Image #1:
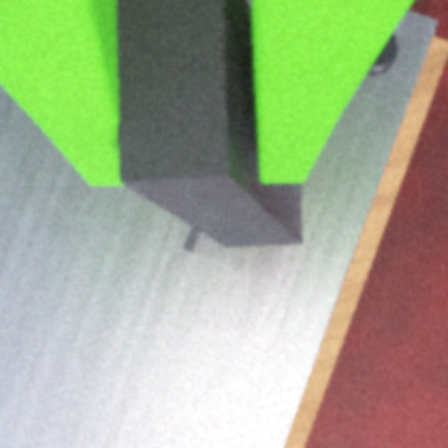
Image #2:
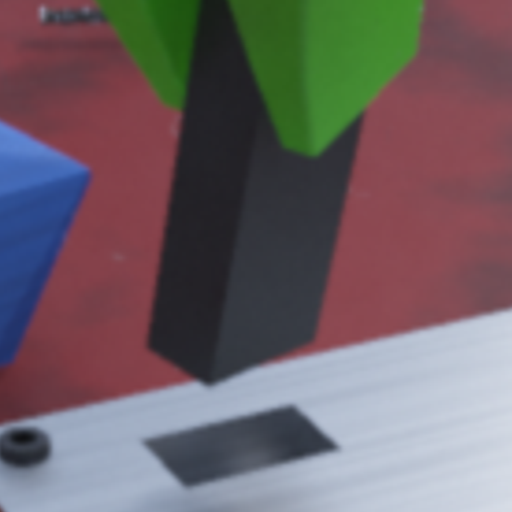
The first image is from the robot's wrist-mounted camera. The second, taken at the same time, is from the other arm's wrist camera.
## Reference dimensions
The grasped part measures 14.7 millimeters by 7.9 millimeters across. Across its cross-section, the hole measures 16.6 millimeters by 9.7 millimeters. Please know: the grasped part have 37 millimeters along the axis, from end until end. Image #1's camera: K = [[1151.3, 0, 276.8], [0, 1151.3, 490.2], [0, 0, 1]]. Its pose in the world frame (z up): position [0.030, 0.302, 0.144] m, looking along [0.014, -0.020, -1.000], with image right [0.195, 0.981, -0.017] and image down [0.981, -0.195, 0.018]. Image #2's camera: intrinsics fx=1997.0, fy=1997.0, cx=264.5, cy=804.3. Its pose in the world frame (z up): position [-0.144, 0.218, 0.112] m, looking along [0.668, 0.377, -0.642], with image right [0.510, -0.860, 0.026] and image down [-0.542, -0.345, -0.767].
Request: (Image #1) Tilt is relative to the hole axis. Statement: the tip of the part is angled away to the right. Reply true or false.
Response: true
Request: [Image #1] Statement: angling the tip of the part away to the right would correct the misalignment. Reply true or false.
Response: false
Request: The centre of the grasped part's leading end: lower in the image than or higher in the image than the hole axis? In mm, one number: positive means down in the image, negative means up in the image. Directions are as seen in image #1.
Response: 0.2
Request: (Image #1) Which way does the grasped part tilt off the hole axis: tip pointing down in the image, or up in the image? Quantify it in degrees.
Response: up, 3.7°
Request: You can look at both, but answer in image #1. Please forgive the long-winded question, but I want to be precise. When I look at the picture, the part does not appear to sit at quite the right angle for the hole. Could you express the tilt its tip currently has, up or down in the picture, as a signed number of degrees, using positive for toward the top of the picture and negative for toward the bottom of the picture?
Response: +3.7°
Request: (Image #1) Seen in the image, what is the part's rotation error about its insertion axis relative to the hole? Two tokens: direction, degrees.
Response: anticlockwise 21.0
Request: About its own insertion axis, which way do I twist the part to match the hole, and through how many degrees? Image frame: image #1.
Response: Clockwise, through 21.0 degrees.
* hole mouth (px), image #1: (250, 192)
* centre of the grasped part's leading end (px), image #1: (262, 172)
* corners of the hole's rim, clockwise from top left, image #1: (234, 106), (317, 136), (265, 279), (182, 248)
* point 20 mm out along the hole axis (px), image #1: (241, 140)
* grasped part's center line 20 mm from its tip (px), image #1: (221, 127)
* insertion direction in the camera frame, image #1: [0.02, -0.02, 1.00]
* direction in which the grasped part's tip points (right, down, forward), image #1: [0.16, -0.08, 0.98]
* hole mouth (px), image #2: (241, 444)
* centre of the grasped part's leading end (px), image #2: (231, 346)
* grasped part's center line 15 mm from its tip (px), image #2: (259, 194)
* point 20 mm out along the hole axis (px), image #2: (245, 243)
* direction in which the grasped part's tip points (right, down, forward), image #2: [-0.18, 0.72, 0.67]
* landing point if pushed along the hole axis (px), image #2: (229, 437)
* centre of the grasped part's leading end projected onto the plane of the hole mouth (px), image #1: (265, 194)
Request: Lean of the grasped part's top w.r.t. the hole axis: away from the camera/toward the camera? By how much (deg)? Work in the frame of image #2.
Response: toward, 2.9°
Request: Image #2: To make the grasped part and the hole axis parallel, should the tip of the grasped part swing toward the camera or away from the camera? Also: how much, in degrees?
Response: toward, 2.9°
